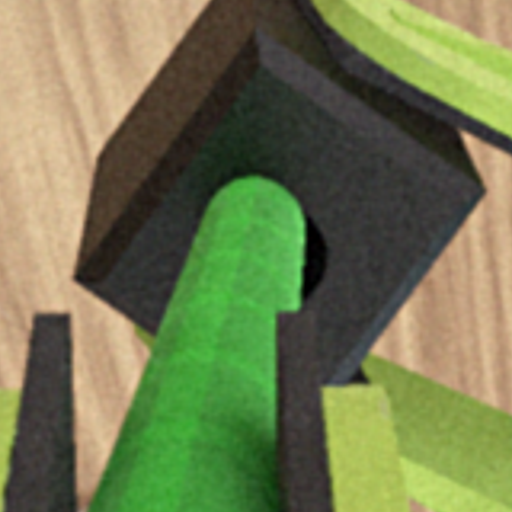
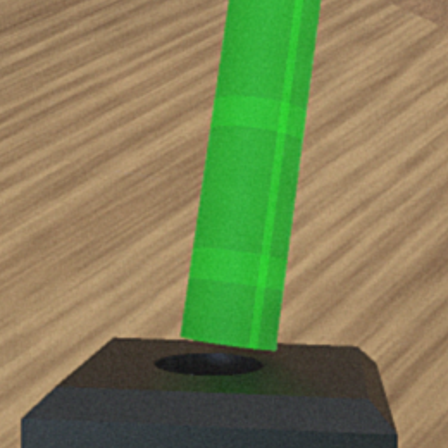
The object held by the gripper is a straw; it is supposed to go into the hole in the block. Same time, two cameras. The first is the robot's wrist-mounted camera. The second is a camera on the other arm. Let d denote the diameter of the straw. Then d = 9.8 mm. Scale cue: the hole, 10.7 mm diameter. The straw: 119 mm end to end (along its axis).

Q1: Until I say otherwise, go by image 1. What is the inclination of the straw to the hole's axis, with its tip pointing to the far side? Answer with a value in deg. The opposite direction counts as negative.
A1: 10

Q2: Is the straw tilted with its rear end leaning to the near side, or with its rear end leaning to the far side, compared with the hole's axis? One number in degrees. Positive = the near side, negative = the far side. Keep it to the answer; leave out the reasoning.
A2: 10

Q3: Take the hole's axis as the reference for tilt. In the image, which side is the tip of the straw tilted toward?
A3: Right

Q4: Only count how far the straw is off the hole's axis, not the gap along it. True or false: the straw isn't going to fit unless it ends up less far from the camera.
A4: False

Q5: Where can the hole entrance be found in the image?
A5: (273, 257)

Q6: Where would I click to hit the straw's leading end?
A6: (253, 229)

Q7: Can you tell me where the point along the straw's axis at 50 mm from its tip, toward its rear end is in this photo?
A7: (223, 358)

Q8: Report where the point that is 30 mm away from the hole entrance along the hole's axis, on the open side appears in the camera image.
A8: (286, 394)

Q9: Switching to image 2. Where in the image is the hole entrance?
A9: (209, 363)

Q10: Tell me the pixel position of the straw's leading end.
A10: (227, 343)

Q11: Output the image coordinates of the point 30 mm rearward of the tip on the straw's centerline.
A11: (267, 56)

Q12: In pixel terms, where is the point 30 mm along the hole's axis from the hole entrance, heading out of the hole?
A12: (215, 55)

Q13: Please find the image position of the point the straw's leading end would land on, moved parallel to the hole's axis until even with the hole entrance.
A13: (227, 357)

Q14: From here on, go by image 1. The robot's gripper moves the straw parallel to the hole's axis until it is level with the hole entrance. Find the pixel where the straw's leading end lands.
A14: (253, 224)

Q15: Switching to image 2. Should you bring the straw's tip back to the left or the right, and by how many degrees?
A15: The right, 7°

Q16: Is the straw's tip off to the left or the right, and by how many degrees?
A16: The left, 7°

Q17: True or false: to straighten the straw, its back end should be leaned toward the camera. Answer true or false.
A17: true

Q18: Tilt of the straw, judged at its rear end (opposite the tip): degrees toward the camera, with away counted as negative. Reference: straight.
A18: -8°
